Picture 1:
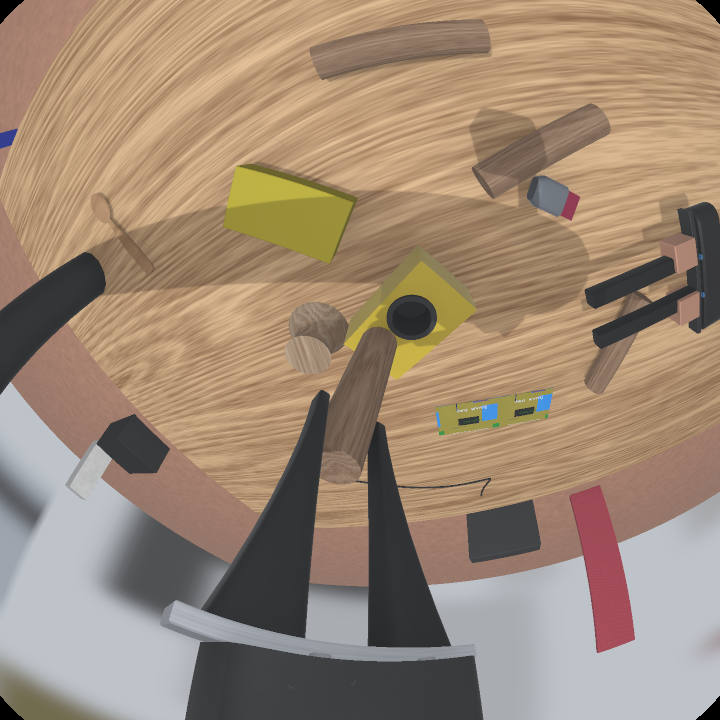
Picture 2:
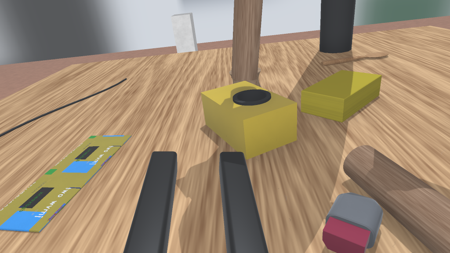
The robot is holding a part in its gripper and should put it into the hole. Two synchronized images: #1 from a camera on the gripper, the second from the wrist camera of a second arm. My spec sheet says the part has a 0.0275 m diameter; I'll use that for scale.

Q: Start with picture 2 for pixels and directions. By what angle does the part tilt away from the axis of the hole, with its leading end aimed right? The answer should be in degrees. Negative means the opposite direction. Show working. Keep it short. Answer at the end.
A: Leading end at (244, 77)
50 mm back along its center line: (246, 28)
If it were straight, that would be at (240, 28)
The difference has a component of 6.7 px right
At about 1.02 px/mm, that's 6.7 / 1.02 = 6.6 mm
Its rear end leans asin(6.6 / 50) = 8° that way, so its leading end points left
Answer: -8
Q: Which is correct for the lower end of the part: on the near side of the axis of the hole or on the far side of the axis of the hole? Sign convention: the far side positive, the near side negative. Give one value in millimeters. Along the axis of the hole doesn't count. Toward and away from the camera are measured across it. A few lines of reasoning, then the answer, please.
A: Picture 2: leading end at (244, 77), hole at (251, 95)
Picture 1: leading end at (378, 343), hole at (411, 319)
Let g be the gap along the axis, d the offset away from picture 2's camera, and s the offset to the right in picture 2
s ≈ -6.1 mm
In picture 2 it looks 19.7 mm out along the axis: 0.94 g + 0.35 d = 19.7
In picture 1 it looks -25.5 mm across the axis (right is positive): -0.96 d - 0.26 s = -25.5
Solving: g = 10.5 mm, d = 28.2 mm
Answer: 28.2
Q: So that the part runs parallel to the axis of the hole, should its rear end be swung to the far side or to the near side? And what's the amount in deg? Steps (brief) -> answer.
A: If it were straight, the part would be seen about 73° from end-on
It's seen about 78° from end-on
Its rear end leans 78 - 73 = 5° to the far side, so its leading end points to the near side
Answer: 5° to the near side
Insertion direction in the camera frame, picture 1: [0.11, -0.61, 0.78]
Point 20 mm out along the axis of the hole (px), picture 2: (250, 76)
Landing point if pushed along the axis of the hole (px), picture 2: (245, 87)
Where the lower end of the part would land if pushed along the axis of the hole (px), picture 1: (379, 335)
